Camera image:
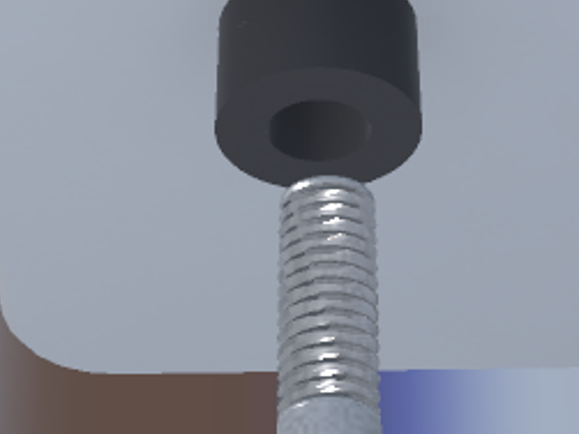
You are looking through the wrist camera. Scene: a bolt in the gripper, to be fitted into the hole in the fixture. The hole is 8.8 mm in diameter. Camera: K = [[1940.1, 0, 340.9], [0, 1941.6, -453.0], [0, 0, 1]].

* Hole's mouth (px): (318, 131)
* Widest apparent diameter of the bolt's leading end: 94 px
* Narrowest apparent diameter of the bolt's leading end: 49 px
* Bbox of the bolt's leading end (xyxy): [280, 174, 374, 223]
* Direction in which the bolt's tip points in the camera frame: [-0.01, -0.66, 0.75]
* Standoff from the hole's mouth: 7.6 mm
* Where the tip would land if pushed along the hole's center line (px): (326, 119)
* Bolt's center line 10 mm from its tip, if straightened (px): (328, 313)
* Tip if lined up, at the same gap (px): (319, 211)

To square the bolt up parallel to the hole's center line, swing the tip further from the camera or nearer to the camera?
Further

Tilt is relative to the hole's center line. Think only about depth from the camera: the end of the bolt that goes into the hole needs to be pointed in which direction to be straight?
Away from the camera

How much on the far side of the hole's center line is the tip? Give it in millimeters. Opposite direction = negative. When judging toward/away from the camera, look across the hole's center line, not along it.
-1.7

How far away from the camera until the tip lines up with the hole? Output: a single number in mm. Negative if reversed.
1.7
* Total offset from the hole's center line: 1.8 mm
